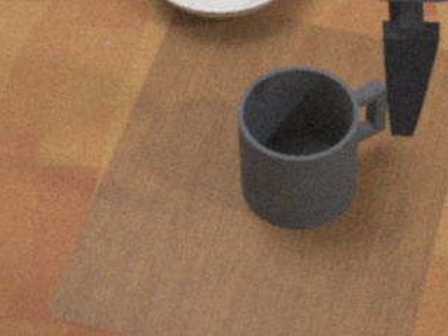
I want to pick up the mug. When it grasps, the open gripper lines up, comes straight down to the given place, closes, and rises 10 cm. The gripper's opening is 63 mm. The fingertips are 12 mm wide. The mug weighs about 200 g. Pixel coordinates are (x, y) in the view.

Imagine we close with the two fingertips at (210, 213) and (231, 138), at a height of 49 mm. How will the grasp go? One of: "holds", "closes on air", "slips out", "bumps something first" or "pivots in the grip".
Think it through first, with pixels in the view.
Way in: a finger hits the mug at (238, 111).
Answer: bumps something first
